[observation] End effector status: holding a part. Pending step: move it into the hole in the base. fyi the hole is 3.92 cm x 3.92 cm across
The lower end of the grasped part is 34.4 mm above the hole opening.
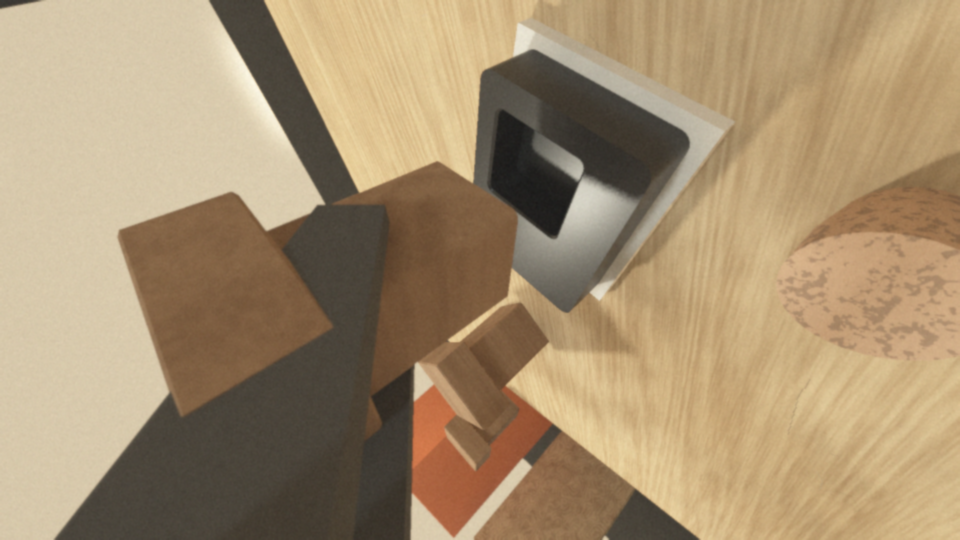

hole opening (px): (527, 178)
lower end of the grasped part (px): (472, 231)
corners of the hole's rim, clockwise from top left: (497, 108), (583, 165), (554, 240), (488, 188)
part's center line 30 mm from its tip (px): (397, 273)
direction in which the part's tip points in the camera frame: [0.74, -0.47, 0.48]
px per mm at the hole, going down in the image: 2.6
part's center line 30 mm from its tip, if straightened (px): (401, 281)
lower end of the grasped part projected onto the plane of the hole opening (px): (537, 186)
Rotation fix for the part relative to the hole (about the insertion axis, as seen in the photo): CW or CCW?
CW
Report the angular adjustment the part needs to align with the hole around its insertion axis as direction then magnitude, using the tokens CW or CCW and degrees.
CW 9
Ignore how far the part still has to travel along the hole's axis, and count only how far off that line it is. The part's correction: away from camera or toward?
Away from the camera.
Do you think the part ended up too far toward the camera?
Yes
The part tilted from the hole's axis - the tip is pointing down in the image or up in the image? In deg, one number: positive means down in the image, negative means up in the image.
5
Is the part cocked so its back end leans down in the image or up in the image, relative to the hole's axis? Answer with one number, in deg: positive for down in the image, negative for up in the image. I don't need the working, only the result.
-5
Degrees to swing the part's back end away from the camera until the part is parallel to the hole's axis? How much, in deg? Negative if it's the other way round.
3
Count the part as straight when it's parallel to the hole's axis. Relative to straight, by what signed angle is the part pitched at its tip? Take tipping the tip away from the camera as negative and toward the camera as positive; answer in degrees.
-3°
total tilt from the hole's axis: 6°
